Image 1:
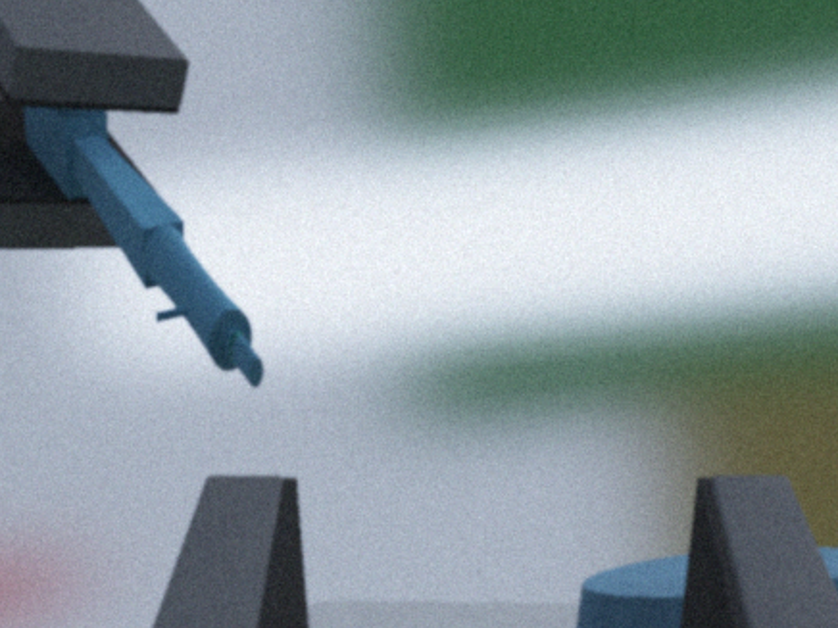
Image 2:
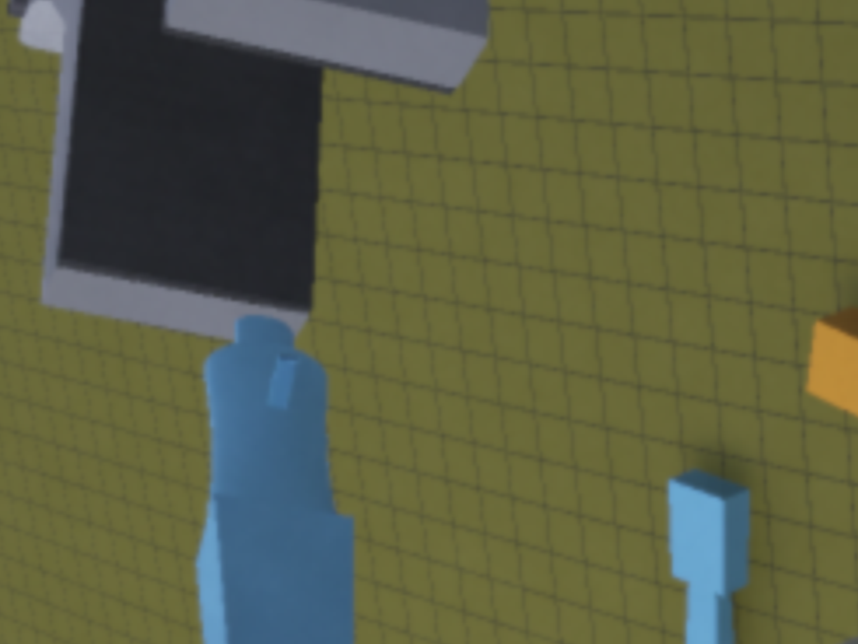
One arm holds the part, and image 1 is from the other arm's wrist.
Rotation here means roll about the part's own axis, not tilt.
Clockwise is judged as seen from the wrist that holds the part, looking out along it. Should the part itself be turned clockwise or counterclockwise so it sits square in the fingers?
counterclockwise

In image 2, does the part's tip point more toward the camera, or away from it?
away
